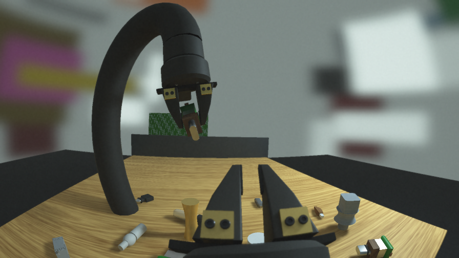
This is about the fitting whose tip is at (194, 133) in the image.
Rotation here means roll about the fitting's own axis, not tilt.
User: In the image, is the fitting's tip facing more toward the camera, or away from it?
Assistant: toward

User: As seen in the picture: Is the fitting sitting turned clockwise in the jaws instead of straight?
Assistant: no
